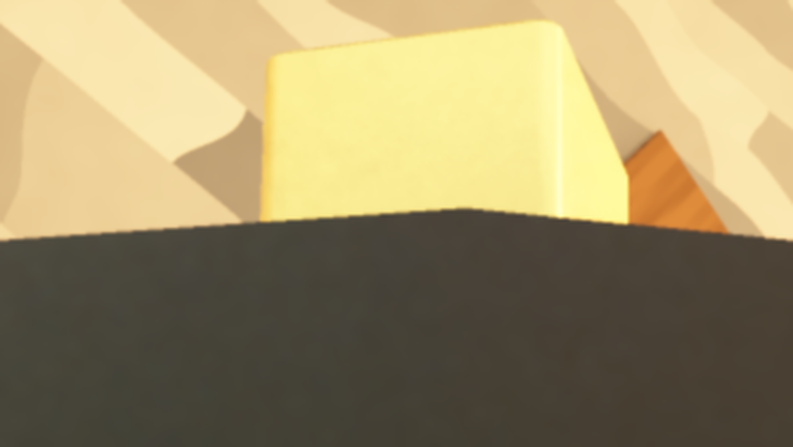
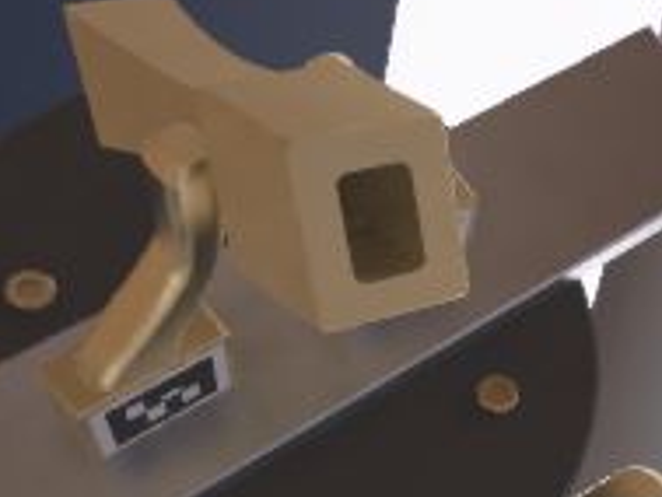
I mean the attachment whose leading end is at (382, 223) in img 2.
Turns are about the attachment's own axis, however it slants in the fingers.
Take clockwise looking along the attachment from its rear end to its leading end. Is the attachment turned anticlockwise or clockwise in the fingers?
Anticlockwise
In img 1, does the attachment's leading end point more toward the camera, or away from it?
Away
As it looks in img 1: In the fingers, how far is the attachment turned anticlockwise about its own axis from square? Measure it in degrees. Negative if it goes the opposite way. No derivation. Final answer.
16
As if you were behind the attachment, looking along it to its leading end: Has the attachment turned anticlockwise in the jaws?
Yes
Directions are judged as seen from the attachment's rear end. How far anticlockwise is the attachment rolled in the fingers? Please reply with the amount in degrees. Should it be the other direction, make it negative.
16
